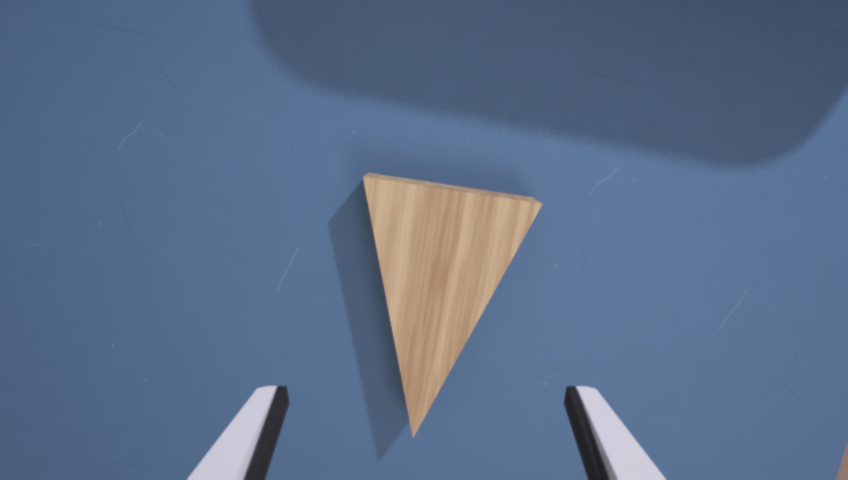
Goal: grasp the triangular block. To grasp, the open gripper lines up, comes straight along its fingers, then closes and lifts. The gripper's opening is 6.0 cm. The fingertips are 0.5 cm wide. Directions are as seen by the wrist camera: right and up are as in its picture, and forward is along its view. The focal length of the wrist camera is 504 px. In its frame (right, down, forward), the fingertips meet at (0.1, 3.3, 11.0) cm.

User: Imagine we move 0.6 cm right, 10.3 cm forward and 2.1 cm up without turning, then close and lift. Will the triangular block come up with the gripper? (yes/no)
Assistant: yes

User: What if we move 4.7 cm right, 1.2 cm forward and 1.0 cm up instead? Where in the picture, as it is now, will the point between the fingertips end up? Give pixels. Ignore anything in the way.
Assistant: (621, 337)

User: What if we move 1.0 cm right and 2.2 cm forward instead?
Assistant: (463, 367)
